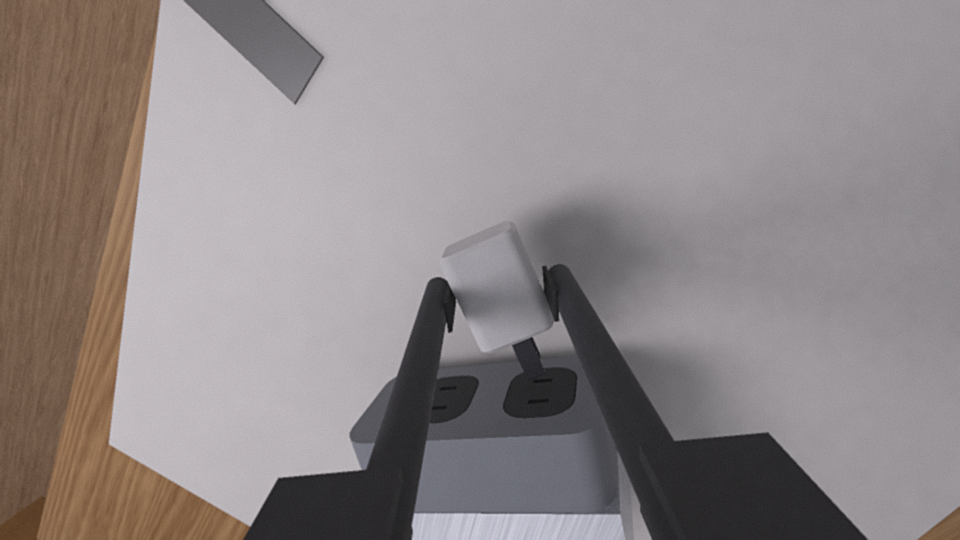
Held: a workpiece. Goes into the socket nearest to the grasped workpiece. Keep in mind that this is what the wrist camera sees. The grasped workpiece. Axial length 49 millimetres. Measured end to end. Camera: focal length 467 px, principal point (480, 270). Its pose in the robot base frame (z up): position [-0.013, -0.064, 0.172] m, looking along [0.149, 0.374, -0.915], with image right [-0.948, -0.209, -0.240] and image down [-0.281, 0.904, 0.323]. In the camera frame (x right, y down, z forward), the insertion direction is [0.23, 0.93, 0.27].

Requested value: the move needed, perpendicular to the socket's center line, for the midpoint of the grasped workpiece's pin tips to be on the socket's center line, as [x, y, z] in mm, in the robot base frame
[0.0, 0.0, -1.0]
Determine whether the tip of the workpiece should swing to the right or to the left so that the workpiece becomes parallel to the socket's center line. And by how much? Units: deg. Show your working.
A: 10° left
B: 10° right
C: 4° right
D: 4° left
Tip at (534, 367)
30 mm back along its center line: (500, 290)
If it were straight, that would be at (516, 286)
The difference has a component of 16.6 px to the left
At about 3.07 px/mm, that's 16.6 / 3.07 = 5.4 mm
Its tail end leans asin(5.4 / 30) = 10° that way, so its tip points to the right
So: A
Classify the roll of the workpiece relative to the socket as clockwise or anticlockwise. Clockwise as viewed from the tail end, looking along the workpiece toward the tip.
Anticlockwise
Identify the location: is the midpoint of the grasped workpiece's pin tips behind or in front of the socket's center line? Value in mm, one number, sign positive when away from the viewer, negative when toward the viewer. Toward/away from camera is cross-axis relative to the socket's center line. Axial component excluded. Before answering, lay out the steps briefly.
Tip at (534, 367), socket at (540, 390)
Gap along the axis ≈ 9.6 mm
Pushed straight in, it lands at (540, 392)
Its miss has a component of 1.6 px toward the viewer
Scale that way ≈ 1.55 px/mm
Offset = 1.6 / 1.55 = 1.0 mm
So: -1.0
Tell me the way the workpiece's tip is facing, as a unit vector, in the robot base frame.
[-0.60, 0.80, -0.01]
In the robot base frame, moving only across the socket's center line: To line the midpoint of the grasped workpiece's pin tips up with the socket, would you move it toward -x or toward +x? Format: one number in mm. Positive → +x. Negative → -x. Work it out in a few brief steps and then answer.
Move to the right ≈ 0.2 mm, along [-0.87, -0.43, -0.24]
Move away from the viewer ≈ 1.0 mm, along [0.22, 0.11, -0.97]
x: 0.2 × -0.87 + 1.0 × 0.22 = 0.0 mm
So: 0.0
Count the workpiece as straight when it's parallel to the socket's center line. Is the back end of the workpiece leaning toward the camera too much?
No
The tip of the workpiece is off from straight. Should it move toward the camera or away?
away
